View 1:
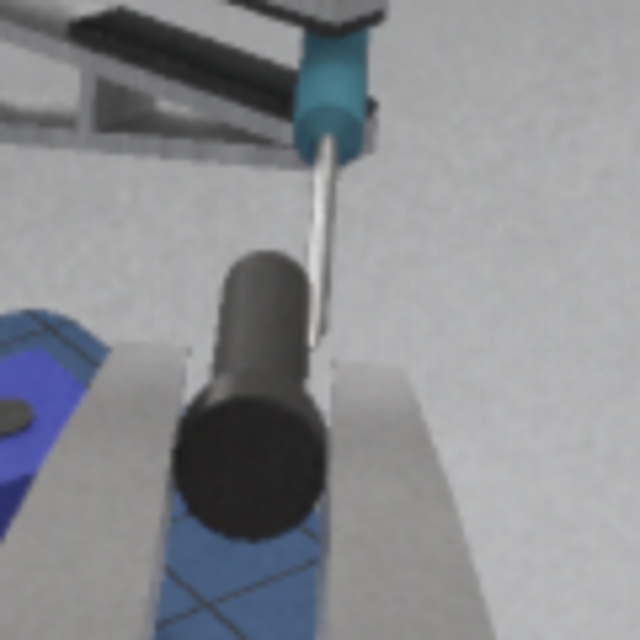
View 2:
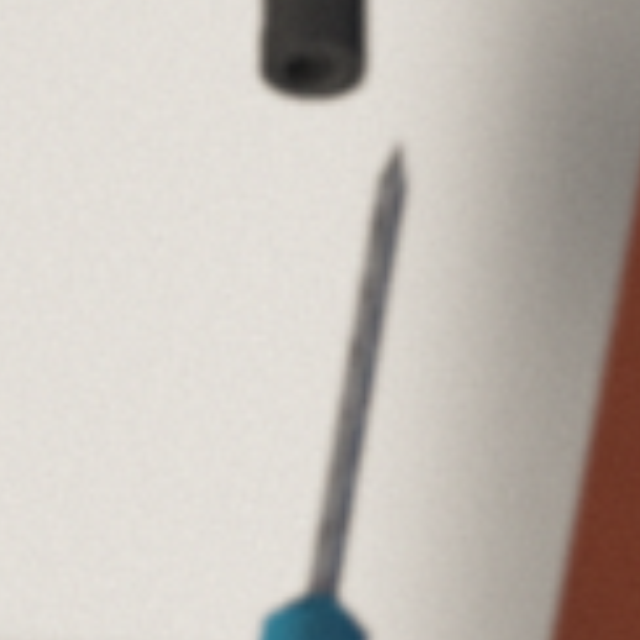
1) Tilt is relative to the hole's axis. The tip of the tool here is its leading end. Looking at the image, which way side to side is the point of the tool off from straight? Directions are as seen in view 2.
Right
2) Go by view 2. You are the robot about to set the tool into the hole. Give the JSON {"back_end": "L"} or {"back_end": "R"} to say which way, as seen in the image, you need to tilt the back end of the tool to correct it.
{"back_end": "R"}
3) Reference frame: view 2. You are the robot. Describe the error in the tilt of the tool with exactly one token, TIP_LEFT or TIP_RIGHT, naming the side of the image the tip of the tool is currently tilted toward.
TIP_RIGHT
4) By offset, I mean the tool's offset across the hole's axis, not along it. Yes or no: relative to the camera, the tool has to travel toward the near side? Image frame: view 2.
Yes
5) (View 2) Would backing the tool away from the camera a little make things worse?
Yes
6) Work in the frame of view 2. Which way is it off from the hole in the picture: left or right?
Right
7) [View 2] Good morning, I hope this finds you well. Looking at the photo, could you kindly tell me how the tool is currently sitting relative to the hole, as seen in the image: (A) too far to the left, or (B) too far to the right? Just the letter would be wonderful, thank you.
B
